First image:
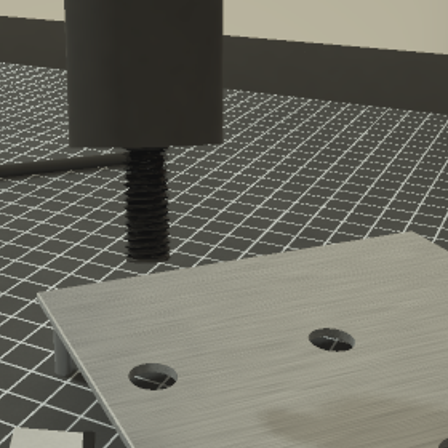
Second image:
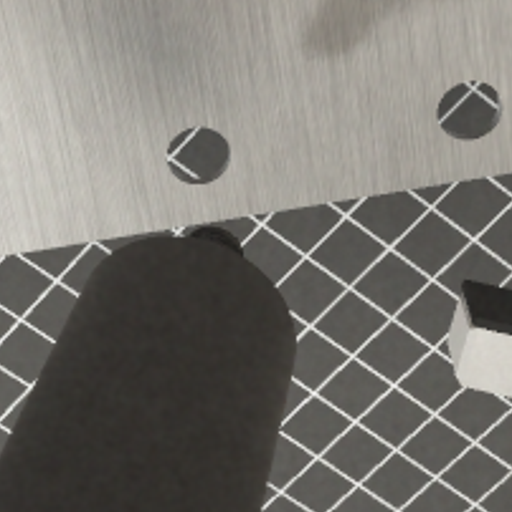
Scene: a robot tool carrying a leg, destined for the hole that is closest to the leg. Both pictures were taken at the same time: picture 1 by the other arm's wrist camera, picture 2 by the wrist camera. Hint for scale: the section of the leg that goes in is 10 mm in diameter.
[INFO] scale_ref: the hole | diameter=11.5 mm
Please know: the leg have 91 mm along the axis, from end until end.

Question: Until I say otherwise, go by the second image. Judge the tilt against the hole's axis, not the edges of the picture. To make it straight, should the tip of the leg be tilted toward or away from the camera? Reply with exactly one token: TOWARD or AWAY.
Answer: TOWARD
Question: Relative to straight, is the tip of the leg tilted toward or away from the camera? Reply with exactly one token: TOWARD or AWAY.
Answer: AWAY
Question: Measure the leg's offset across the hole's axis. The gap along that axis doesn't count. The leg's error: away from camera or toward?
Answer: Away from the camera.
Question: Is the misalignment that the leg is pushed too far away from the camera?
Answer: Yes
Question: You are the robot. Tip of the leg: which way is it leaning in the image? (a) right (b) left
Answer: a
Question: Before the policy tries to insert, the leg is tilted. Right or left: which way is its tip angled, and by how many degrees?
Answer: Right, 15 degrees
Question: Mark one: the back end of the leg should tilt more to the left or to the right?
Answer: right
